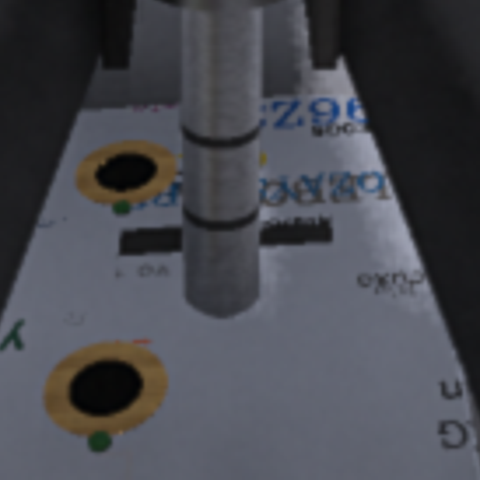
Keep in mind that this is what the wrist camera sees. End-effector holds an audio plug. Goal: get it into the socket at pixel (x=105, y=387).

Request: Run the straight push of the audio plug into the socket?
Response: Not yet. Swing the audio plug's rear end 5 degrees left and 5 degrees closer to the camera, pivoting on its tip. Shift the audio plug 10.8 mm left and 3.2 mm farther from the camera. Then slide it straight in.
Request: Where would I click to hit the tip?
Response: (221, 301)
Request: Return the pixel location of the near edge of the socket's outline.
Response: (107, 416)
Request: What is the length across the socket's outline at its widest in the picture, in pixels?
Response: 77 px
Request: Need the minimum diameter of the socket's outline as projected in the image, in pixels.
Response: 56 px
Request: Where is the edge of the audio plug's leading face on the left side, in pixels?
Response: (195, 303)
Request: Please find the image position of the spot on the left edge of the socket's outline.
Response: (67, 394)
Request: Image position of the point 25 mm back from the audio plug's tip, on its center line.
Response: (220, 32)
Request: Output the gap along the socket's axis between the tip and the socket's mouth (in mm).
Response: 10.3 mm
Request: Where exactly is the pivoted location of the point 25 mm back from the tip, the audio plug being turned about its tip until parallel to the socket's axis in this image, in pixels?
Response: (192, 48)
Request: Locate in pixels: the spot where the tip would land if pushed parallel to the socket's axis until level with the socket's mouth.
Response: (232, 394)
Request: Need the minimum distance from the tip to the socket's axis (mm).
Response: 11.3 mm
